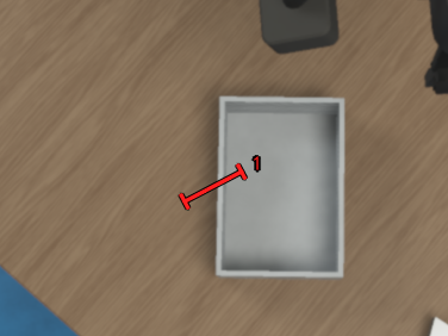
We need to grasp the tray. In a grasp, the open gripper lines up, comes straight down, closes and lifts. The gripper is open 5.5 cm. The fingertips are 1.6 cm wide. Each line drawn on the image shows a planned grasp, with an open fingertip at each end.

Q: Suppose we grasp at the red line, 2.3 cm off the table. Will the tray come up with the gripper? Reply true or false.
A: true
